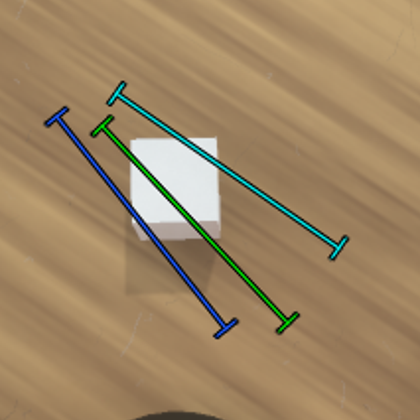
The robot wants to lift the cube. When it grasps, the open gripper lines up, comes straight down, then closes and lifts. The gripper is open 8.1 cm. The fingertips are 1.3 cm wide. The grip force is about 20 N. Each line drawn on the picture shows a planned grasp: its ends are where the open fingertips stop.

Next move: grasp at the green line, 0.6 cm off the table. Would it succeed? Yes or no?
Yes
